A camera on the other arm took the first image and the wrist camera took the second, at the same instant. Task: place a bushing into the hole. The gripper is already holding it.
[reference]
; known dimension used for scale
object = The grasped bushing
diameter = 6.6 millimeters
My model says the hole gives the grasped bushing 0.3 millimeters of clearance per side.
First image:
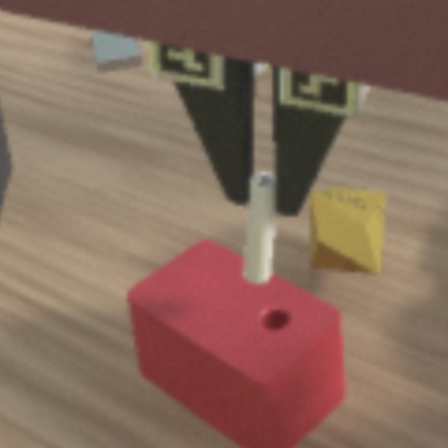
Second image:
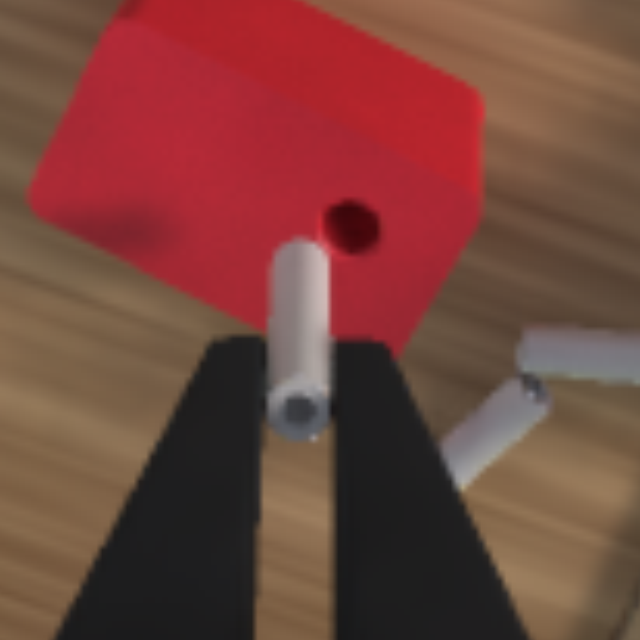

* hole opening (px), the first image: [274, 318]
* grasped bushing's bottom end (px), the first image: [256, 274]
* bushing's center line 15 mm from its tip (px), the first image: [261, 223]
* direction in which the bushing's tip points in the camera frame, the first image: [-0.07, 0.93, 0.36]
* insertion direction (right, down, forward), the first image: [0.08, 0.91, 0.42]
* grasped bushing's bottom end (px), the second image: [300, 266]
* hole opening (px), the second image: [349, 230]
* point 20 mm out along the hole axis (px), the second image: [331, 334]
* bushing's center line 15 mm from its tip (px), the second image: [299, 338]
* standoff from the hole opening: 11.2 mm
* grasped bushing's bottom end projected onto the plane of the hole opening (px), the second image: [312, 213]
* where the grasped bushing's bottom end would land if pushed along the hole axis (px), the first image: [259, 309]

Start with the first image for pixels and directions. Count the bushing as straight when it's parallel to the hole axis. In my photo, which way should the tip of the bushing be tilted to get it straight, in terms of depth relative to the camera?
Away from the camera

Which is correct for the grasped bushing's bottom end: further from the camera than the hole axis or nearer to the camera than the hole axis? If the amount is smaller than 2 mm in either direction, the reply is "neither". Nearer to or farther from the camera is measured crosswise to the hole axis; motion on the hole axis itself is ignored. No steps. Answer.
further

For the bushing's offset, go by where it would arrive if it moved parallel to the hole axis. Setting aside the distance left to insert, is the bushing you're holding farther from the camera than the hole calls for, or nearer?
Farther

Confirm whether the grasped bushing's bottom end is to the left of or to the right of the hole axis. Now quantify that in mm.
left, 3.6 mm

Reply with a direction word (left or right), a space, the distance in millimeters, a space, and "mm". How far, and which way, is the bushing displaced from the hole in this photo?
left 3.6 mm

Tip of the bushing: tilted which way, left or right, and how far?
9° to the left

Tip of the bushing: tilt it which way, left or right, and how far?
9° to the right

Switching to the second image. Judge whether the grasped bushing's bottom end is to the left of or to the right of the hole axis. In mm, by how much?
left, 4.9 mm

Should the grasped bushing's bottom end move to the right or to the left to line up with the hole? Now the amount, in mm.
right, 4.9 mm
